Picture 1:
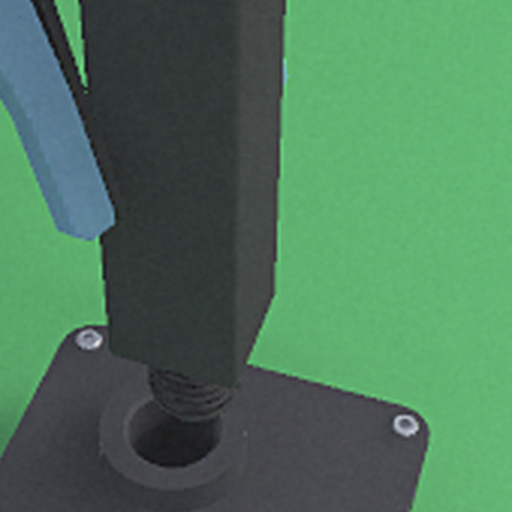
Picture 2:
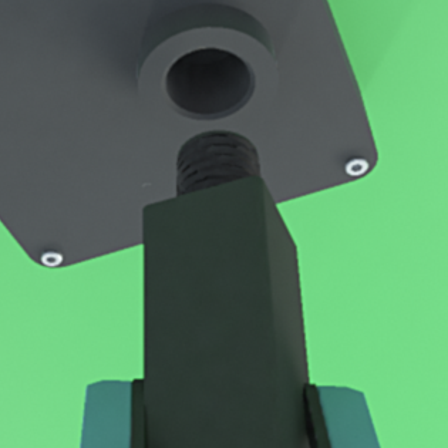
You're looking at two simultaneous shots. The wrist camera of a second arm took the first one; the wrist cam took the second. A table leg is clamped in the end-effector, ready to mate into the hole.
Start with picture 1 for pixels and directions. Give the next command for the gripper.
Tilt the table leg's back end 3 degrees to the far side, pivoting on its tip. Move the table leg 0.4 cm left and 0.3 cm to the far side. Then guide it straight in.
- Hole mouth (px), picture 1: (172, 428)
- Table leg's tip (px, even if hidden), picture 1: (194, 386)
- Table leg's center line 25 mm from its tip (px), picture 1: (192, 289)
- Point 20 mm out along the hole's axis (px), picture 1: (168, 357)
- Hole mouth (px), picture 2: (208, 84)
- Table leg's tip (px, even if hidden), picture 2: (217, 157)
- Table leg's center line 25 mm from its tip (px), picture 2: (222, 262)
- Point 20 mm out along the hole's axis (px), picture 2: (215, 154)
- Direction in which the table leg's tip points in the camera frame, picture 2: [0.02, -0.70, 0.71]
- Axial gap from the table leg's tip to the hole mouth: 1.5 cm
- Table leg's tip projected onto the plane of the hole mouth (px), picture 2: (212, 104)
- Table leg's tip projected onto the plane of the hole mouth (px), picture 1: (196, 440)
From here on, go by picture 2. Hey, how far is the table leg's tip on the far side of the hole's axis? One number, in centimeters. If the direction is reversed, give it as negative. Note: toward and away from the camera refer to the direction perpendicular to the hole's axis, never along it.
0.5
